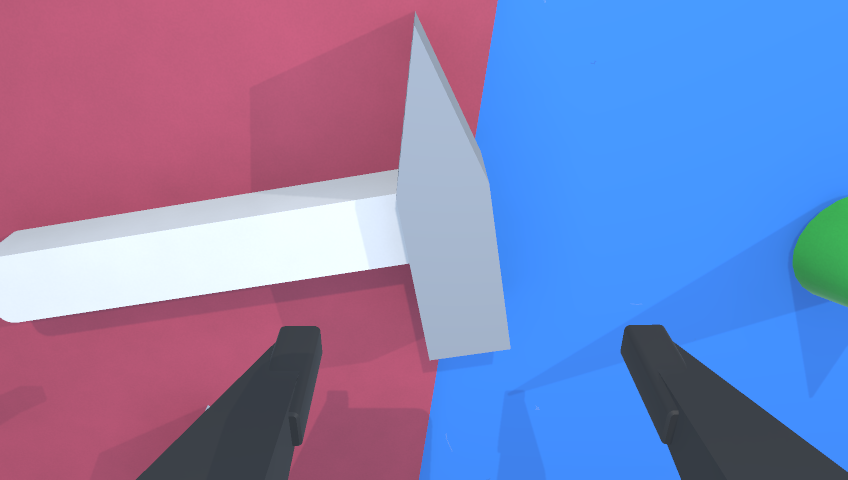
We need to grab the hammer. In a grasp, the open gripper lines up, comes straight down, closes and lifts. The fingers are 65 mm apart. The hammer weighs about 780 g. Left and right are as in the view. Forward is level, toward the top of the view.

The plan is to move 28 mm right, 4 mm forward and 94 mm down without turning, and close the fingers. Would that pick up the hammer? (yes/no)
no
